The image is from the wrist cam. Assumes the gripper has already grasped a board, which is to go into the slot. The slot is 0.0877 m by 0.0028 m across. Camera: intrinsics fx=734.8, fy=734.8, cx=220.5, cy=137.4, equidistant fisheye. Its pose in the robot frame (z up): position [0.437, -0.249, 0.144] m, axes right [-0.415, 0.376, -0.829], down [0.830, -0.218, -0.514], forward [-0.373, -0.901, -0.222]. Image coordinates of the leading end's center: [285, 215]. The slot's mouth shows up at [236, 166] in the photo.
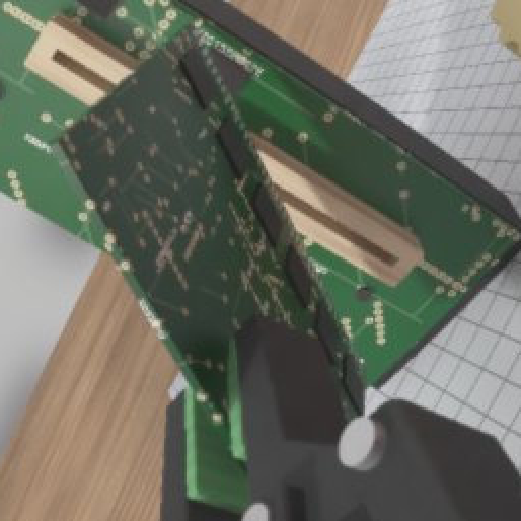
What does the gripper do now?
Swing the board's back end 9° right and 6° to the far side, pivoting on its leading end. Turn it 29° counterclockwise, as seen from its back end. Move the board 9 mm left and 8 mm to the near side. Then guide it straight in.
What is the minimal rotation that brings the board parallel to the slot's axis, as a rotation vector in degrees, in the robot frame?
[-7, 7, 1]
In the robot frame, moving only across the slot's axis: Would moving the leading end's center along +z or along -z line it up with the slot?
+z
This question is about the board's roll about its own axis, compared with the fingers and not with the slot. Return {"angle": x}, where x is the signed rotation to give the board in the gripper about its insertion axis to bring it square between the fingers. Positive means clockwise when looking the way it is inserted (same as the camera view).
{"angle": -29}
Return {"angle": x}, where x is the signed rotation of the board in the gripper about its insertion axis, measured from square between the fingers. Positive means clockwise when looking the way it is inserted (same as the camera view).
{"angle": 29}
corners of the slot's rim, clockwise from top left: [61, 50], [396, 257], [388, 265], [54, 61]
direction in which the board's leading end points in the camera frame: [0.18, -0.33, 0.93]
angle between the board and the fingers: 15°
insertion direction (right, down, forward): [0.02, -0.43, 0.90]
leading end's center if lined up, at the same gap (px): [236, 182]
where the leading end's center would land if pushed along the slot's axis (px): [283, 198]
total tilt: 10°
